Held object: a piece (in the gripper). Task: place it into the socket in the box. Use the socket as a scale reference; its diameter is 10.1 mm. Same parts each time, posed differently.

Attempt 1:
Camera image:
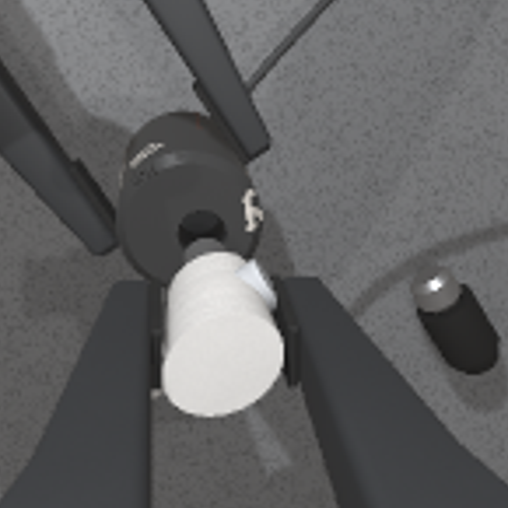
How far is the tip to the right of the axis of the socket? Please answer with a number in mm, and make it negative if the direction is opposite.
0.0
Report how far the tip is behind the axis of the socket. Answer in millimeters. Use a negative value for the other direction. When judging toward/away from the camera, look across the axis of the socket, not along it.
0.0
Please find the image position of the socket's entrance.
[202, 233]
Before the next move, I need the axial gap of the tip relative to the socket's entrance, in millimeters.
14.6

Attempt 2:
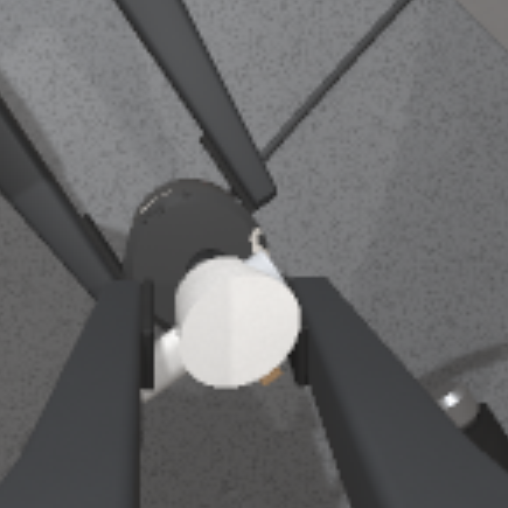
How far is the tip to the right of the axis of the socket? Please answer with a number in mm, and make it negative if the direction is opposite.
-1.2
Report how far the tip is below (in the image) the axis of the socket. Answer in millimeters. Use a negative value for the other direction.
-0.7
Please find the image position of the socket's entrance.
[209, 273]
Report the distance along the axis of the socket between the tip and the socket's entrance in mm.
Can't tell exactly from nearly end-on: roughly 8 to 28 mm. A side view would help.

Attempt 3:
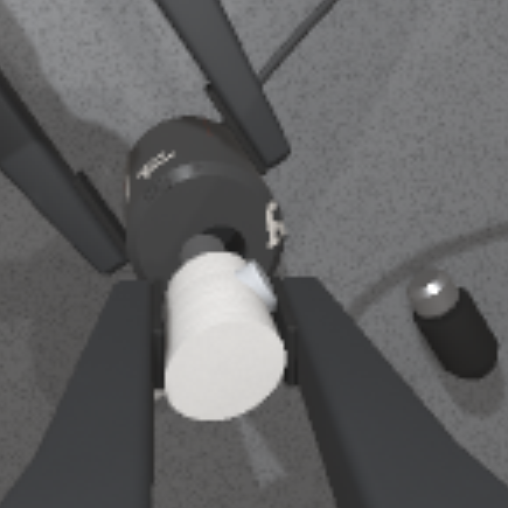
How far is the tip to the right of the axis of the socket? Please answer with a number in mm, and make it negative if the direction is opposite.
-3.4
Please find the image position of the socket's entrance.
[220, 250]
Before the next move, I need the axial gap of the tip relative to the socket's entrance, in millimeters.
0.3

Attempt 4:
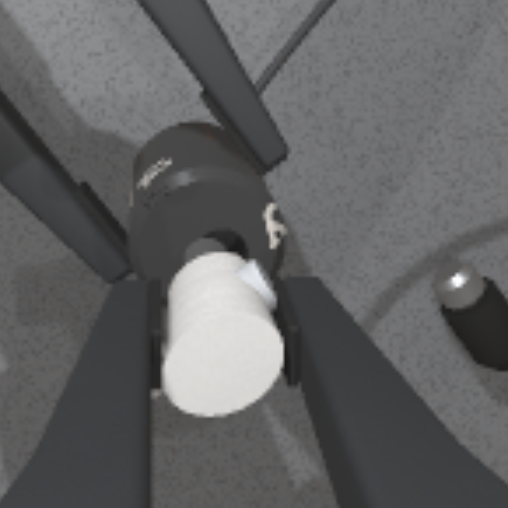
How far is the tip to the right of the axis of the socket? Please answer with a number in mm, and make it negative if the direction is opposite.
-3.2
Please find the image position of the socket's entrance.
[222, 254]
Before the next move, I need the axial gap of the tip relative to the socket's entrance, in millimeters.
1.6

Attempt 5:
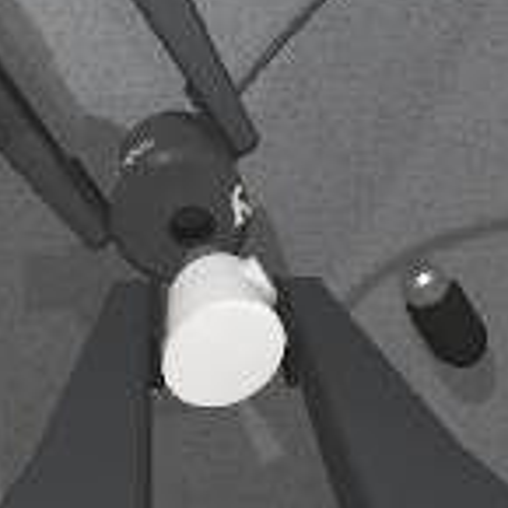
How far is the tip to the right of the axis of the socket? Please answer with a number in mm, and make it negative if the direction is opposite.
1.7
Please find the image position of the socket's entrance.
[192, 228]
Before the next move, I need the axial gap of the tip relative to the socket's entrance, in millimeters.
23.6

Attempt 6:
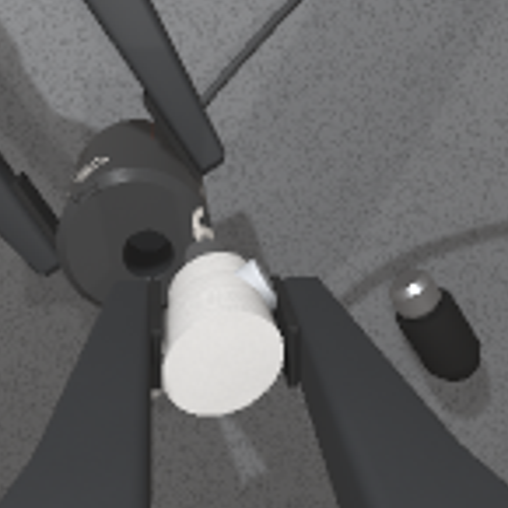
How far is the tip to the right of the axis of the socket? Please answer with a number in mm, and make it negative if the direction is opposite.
11.2
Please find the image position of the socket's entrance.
[148, 255]
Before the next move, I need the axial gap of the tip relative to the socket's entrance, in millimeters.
3.7

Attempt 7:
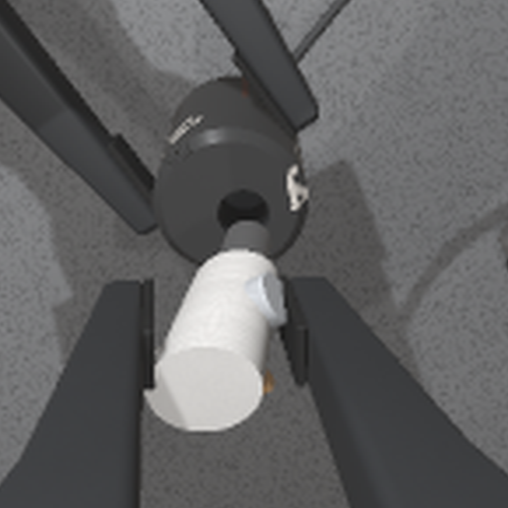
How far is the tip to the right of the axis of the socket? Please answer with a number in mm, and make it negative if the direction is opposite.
1.2
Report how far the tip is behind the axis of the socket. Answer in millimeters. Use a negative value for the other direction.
2.4
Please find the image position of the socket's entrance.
[243, 214]
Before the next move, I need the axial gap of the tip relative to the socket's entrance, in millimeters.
6.7
